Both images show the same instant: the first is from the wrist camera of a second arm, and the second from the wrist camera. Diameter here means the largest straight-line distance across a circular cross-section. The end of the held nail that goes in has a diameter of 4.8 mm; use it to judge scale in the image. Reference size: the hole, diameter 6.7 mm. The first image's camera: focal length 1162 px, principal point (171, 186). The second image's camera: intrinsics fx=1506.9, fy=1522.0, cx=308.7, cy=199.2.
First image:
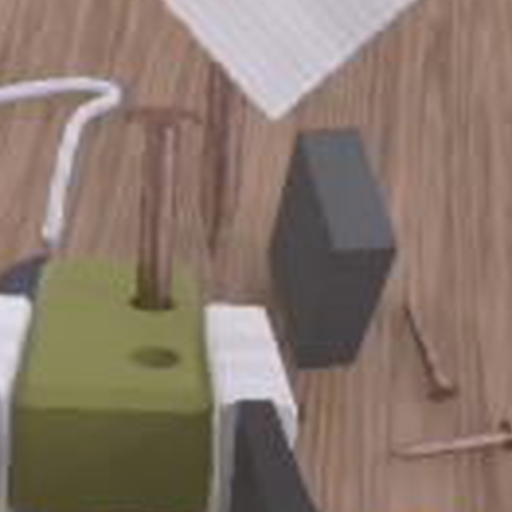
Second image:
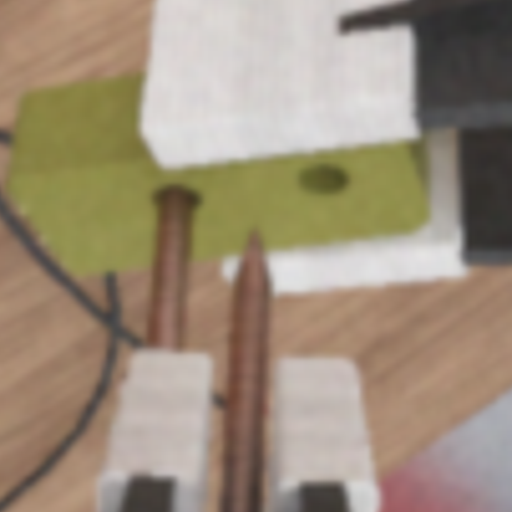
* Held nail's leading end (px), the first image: (215, 261)
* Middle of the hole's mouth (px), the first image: (154, 357)
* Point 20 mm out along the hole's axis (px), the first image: (163, 202)
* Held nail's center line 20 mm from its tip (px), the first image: (226, 107)
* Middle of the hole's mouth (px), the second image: (323, 180)
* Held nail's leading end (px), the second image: (255, 229)
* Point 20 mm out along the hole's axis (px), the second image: (321, 320)
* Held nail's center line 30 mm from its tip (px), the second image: (243, 465)
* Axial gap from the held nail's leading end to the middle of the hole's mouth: 10.9 mm
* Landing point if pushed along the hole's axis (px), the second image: (258, 154)
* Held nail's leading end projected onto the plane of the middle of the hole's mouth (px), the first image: (209, 340)

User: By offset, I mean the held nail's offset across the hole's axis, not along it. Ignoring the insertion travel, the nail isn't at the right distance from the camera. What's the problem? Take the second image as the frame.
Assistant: It's too close to the camera.

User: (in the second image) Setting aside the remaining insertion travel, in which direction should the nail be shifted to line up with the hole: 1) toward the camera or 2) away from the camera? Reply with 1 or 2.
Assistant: 2

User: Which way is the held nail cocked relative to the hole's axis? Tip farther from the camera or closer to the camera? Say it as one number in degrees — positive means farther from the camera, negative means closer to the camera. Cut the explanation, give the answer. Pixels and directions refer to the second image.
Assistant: 0

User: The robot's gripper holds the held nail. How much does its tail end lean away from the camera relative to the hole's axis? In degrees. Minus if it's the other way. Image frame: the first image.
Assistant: 0
